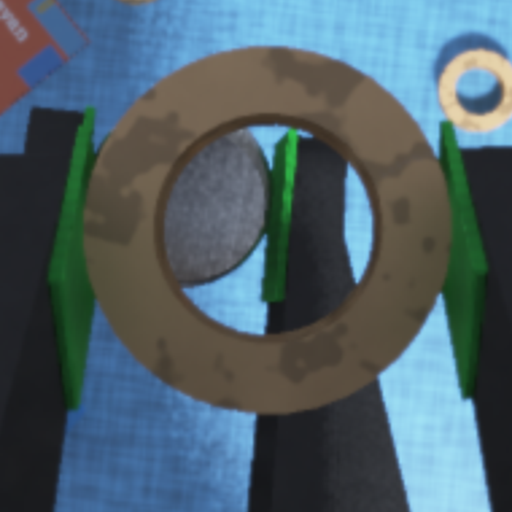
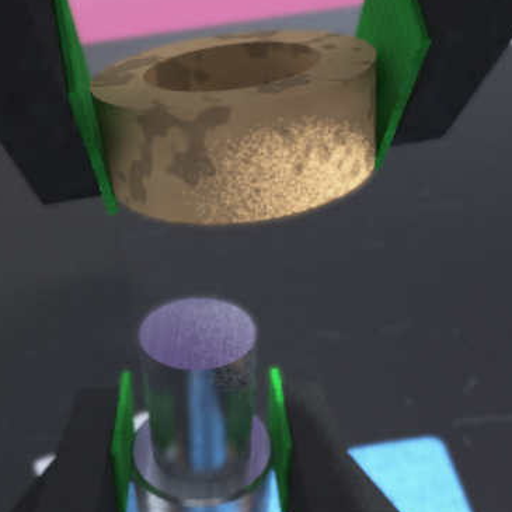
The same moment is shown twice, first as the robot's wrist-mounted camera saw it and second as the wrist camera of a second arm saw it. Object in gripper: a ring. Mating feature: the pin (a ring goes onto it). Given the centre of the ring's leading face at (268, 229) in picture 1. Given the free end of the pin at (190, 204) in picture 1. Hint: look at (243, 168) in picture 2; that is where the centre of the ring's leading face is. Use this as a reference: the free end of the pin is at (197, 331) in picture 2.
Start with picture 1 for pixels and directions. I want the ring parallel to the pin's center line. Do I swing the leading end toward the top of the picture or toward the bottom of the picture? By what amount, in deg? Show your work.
Leading end at (268, 229)
10 mm back along its center line: (268, 227)
If it were straight, that would be at (286, 240)
The difference has a component of 13.4 px toward the top of the picture
At about 16.2 px/mm, that's 13.4 / 16.2 = 0.8 mm
Its tail end leans asin(0.8 / 10) = 5° that way, so its leading end points toward the bottom of the picture
So: up, 5°
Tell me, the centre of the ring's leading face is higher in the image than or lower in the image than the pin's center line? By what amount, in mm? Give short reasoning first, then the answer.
Leading end at (268, 229), pin at (190, 204)
Gap along the axis ≈ 18.4 mm
Pushed straight on, it lands at (244, 213)
Its miss has a component of 9.6 px toward the bottom of the picture
Scale that way ≈ 12.02 px/mm
Offset = 9.6 / 12.02 = 0.8 mm
So: lower, 0.8 mm
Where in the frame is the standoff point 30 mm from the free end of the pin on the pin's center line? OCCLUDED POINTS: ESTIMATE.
(214, 230)
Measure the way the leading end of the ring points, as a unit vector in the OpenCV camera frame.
[-0.04, 0.08, 1.00]
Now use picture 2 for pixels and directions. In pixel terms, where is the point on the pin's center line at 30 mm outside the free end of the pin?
(185, 24)
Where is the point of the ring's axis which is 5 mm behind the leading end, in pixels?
(236, 110)
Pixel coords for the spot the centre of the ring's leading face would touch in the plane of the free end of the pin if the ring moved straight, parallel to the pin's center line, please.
(240, 332)
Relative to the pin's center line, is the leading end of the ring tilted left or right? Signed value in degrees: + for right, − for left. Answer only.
7
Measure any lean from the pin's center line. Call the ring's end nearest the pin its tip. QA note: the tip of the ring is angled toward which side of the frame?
Right
